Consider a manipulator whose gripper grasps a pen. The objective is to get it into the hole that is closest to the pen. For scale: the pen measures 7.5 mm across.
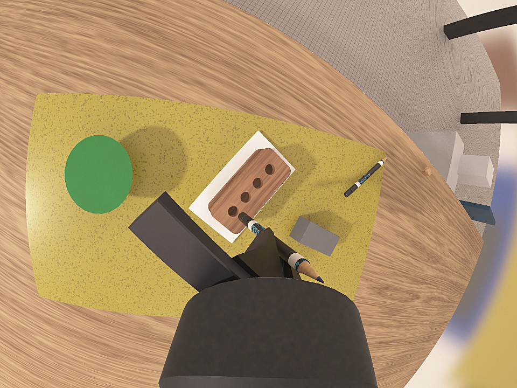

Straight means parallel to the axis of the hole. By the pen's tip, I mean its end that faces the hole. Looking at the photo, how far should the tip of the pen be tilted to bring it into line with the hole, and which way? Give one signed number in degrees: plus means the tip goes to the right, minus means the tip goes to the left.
5.3°
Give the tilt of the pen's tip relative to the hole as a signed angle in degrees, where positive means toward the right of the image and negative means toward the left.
-5.3°
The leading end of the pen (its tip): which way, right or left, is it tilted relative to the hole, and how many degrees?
Left, 5.3°
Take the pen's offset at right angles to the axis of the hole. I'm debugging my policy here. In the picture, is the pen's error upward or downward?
Upward
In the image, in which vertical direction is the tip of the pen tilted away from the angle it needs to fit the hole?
Up
